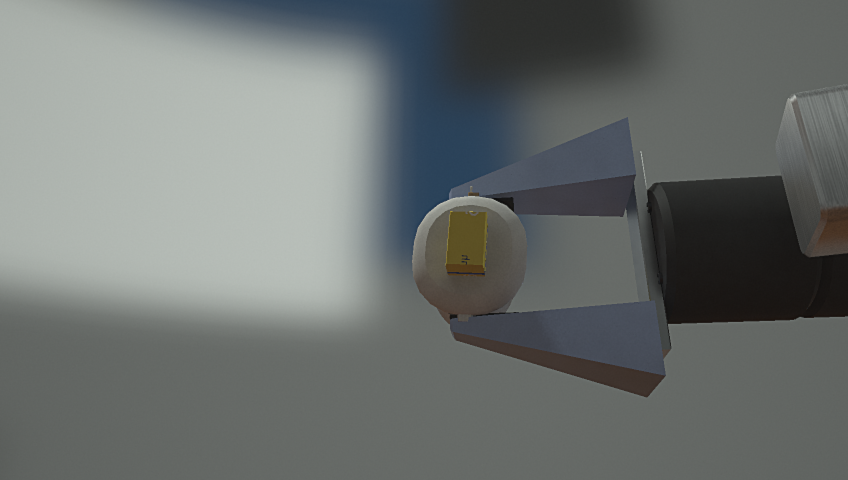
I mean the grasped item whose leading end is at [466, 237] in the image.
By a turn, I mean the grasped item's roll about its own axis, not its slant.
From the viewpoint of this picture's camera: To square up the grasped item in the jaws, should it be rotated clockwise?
No

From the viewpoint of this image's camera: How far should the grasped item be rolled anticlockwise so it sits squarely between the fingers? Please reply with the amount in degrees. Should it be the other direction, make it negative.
5

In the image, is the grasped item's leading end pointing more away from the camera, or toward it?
Toward
